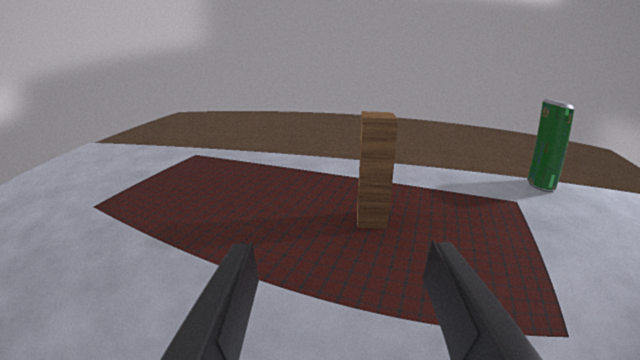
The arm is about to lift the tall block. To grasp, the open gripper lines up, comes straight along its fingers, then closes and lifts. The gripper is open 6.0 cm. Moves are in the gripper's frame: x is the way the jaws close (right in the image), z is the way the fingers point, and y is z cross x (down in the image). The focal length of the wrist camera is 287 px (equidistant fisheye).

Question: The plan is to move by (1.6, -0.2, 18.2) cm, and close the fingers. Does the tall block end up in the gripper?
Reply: No

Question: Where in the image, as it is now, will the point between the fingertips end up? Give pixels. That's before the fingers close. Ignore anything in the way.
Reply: (348, 129)

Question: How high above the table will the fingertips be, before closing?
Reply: 9.2 cm

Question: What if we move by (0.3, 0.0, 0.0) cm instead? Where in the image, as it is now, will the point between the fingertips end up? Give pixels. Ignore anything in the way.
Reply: (352, 263)

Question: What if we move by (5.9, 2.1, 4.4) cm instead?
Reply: (445, 234)

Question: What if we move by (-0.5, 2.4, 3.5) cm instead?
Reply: (326, 254)

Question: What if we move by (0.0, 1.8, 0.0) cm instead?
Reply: (341, 299)
